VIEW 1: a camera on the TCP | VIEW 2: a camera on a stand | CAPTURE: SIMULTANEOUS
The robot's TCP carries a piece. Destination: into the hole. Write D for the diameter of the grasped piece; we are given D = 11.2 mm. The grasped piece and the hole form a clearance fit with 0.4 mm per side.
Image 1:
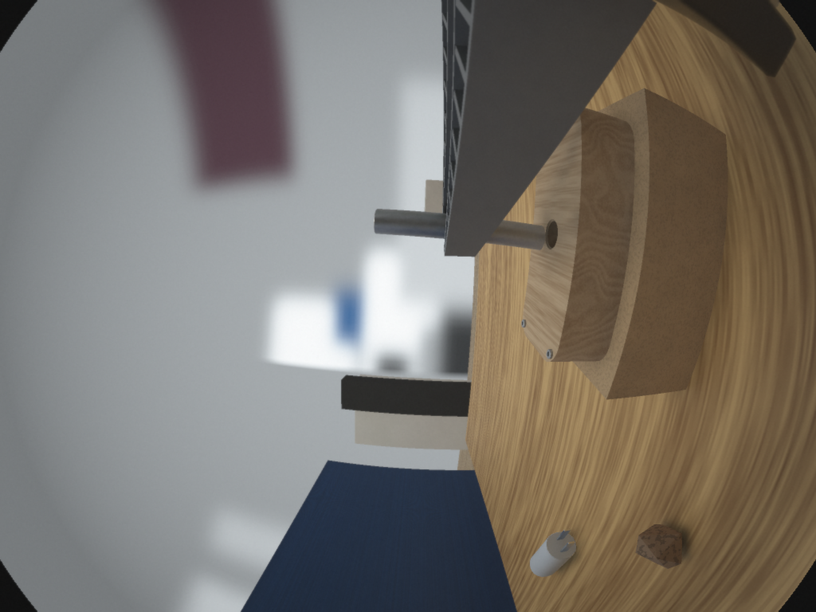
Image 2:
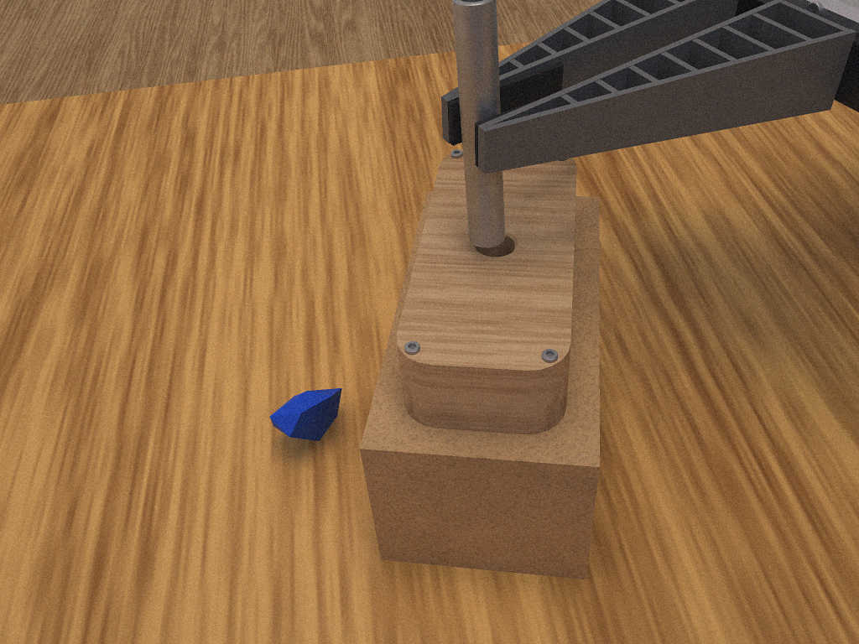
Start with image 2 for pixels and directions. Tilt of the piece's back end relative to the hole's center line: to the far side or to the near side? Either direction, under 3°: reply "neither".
neither
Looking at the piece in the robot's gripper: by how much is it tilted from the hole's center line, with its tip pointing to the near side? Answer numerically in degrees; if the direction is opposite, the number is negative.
+2
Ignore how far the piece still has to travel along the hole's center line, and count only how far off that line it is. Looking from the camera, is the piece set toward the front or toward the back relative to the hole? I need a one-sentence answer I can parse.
It is set toward the front.
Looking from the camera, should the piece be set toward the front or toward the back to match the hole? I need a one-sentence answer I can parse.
It should be set toward the back.
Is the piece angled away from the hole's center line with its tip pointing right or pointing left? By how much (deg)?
1° right
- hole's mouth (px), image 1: (551, 234)
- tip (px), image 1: (540, 237)
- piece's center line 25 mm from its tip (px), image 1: (487, 230)
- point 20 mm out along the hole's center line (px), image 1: (509, 229)
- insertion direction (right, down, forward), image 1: [1.00, 0.05, -0.04]
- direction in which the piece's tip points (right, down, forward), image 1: [0.99, 0.09, -0.06]
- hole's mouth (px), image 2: (495, 243)
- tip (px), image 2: (487, 237)
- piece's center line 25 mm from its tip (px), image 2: (483, 166)
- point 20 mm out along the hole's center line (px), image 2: (495, 190)
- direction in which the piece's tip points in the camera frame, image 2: [0.09, 0.76, 0.65]
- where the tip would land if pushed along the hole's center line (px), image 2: (487, 247)
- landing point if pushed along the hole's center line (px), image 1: (548, 238)
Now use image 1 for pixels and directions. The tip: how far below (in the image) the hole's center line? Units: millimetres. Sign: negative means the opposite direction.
+2
